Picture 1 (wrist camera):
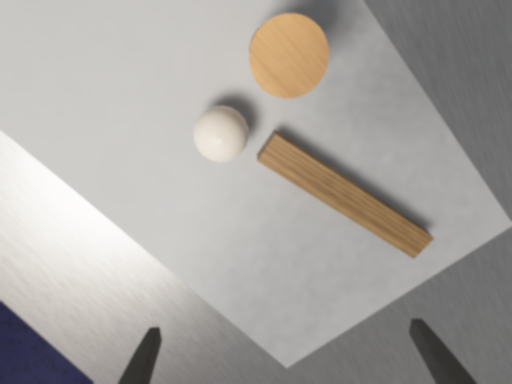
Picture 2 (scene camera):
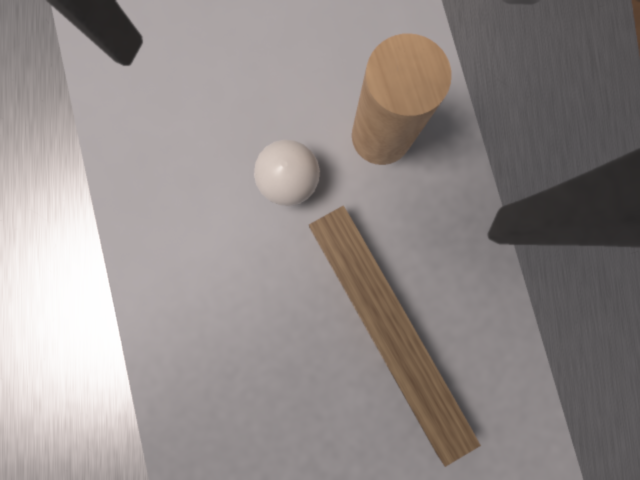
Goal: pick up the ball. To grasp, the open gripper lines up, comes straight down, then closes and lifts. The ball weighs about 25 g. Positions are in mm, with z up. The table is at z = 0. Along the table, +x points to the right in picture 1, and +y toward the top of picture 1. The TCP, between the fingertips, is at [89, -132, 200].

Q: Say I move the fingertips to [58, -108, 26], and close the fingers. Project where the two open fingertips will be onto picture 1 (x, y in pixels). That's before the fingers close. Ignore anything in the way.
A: [167, 138] and [281, 135]

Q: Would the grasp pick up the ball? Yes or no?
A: Yes

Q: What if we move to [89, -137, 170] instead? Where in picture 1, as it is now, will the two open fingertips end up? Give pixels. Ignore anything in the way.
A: [177, 290] and [379, 283]

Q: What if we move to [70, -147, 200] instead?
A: [113, 365] and [351, 357]
